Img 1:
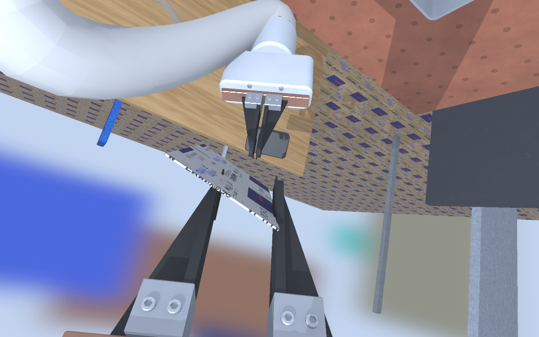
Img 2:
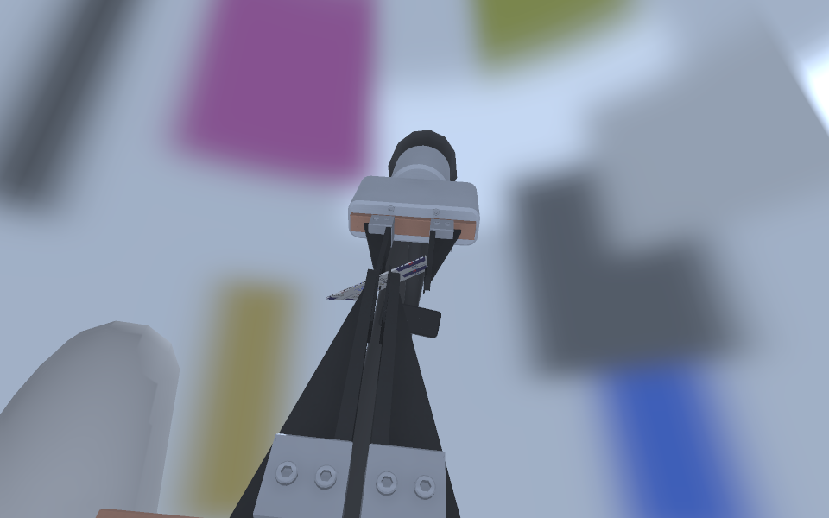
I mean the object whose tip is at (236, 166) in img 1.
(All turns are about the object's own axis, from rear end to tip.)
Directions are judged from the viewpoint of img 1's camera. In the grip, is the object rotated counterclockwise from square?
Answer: no
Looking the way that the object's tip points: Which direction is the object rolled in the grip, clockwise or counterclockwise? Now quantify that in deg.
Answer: 27° clockwise
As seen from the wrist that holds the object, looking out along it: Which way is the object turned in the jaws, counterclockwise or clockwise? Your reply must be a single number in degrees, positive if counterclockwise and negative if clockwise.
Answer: -27
